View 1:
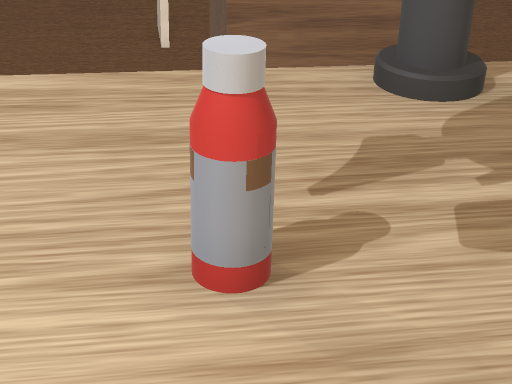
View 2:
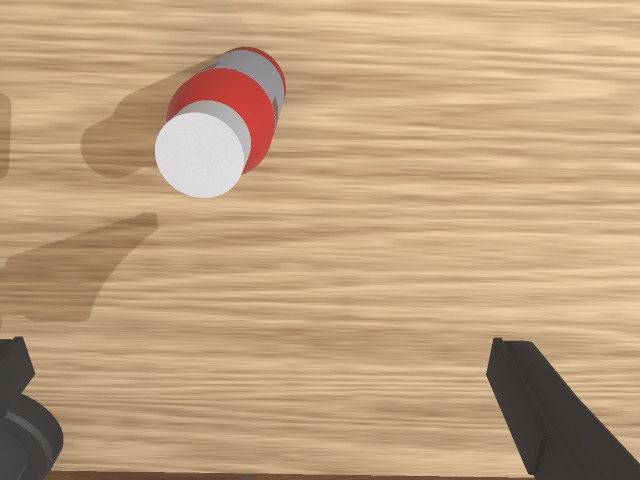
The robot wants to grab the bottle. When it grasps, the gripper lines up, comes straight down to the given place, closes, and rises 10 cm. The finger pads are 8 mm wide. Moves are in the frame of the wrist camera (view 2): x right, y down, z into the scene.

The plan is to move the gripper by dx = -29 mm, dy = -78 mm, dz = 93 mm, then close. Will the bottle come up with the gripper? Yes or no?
No

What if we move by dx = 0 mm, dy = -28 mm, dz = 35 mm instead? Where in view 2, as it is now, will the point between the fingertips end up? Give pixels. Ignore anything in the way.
[277, 204]

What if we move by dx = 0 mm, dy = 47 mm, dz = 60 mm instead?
[284, 467]

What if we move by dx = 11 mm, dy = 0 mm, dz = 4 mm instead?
[322, 349]

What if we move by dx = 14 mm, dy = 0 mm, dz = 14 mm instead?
[339, 339]
